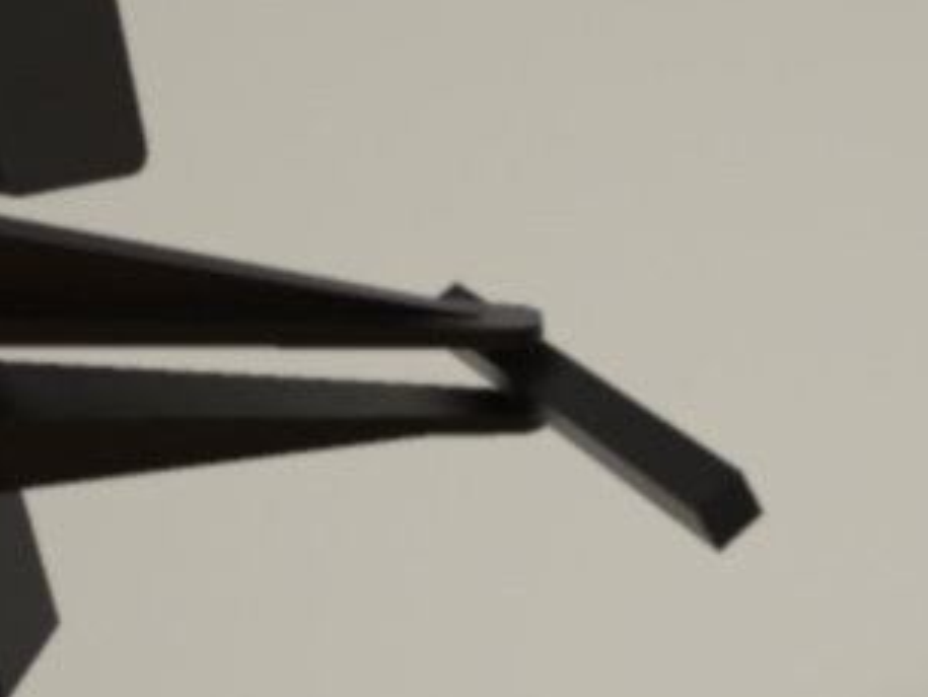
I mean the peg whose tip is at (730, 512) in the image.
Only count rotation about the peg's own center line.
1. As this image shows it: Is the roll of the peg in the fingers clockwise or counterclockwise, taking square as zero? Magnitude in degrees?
counterclockwise, 29 degrees
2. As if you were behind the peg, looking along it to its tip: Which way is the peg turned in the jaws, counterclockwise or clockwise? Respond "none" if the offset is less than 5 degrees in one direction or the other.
clockwise
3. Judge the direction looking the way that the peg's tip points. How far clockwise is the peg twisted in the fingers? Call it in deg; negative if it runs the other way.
+29
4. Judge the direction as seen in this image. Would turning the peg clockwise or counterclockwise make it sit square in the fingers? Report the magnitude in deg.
clockwise, 29 degrees
